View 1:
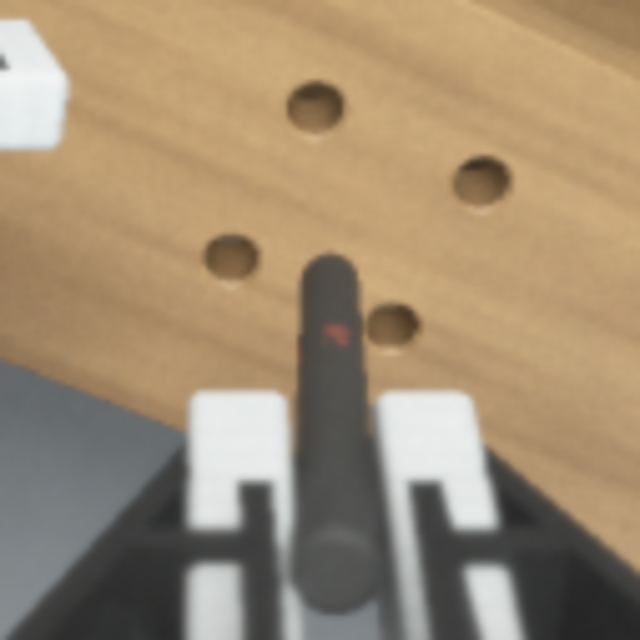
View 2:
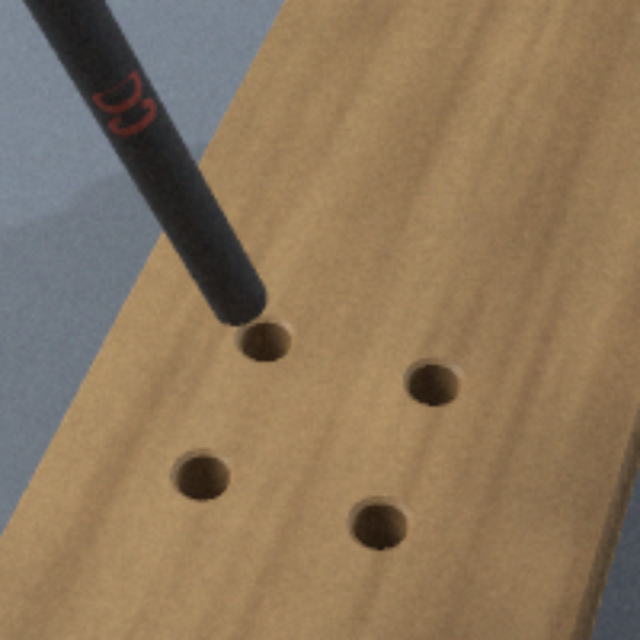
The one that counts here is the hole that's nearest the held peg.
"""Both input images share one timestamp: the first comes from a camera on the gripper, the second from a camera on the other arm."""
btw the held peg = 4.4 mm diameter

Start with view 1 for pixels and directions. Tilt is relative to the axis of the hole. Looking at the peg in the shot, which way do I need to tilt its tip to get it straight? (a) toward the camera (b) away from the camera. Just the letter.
a
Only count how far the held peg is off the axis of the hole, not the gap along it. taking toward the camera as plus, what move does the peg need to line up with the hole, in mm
+4.3 mm
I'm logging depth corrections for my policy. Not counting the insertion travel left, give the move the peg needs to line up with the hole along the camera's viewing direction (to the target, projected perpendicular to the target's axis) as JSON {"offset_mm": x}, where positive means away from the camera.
{"offset_mm": -4.3}
